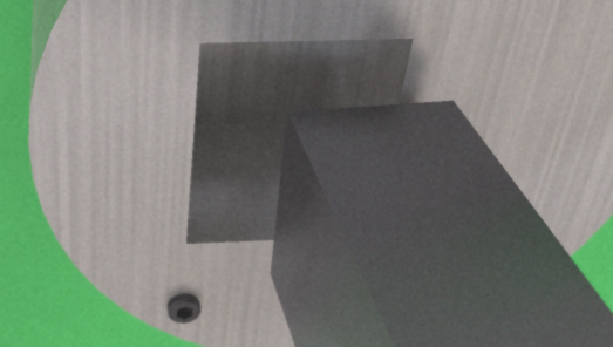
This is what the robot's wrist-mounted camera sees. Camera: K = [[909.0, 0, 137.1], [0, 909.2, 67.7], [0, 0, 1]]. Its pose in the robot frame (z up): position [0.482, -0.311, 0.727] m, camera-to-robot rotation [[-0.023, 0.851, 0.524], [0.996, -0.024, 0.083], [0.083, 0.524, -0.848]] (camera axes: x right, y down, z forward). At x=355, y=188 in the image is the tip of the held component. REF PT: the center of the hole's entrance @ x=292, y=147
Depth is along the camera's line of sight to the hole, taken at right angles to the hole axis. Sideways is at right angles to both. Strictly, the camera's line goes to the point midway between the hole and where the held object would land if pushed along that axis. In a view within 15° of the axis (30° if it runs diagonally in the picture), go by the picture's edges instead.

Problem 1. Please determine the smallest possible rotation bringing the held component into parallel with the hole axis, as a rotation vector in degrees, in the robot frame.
[2, 0, 0]
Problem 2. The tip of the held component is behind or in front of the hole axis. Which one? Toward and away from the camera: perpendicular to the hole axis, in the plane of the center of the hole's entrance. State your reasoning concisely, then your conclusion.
Tip at x=355, y=188, hole at x=292, y=147
Gap along the axis ≈ 5.8 mm
Pushed straight in, it lands at x=345, y=166
Its miss has a component of 37.0 px away from the viewer
Scale that way ≈ 4.5 px/mm
Offset = 37.0 / 4.5 = 8.2 mm
Final answer: behind
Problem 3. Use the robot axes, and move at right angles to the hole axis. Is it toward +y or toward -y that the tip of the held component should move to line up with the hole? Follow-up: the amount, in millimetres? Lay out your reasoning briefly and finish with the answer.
Move to the right ≈ -7.1 mm, along [-0.42, 0.91, 0.00]
Move away from the viewer ≈ -8.2 mm, along [0.91, 0.42, 0.00]
y: -7.1 × 0.91 + -8.2 × 0.42 = -9.9 mm
Final answer: -y, 9.9 mm
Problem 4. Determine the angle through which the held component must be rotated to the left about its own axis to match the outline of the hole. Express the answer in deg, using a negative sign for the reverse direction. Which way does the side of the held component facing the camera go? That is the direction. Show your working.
Across its tip, its midline runs from x=282, y=193 to x=427, y=182
Matched to the hole, that would run from x=282, y=192 to x=427, y=183
So it's rolled about 1° to the left
Final answer: -1
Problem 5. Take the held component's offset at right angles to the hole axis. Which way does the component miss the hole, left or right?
right
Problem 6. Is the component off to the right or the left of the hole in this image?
The right
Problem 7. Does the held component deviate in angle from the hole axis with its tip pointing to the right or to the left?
left
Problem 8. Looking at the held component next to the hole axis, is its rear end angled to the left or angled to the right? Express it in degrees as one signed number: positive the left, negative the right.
-2
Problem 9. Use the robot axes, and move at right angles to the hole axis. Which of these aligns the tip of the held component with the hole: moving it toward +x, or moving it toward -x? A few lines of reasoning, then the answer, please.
Move to the right ≈ -7.1 mm, along [-0.42, 0.91, 0.00]
Move away from the viewer ≈ -8.2 mm, along [0.91, 0.42, 0.00]
x: -7.1 × -0.42 + -8.2 × 0.91 = -4.5 mm
Final answer: -x
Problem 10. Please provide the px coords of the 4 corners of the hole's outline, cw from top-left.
x=199, y=43, x=413, y=38, x=371, y=236, x=186, y=243
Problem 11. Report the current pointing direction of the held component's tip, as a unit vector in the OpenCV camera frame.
[-0.12, -0.52, 0.84]
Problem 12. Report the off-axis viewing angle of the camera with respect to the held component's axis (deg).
44 deg
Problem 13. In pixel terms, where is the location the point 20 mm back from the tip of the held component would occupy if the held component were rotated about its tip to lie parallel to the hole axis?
x=393, y=273
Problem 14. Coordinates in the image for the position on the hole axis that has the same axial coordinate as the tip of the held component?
x=300, y=168
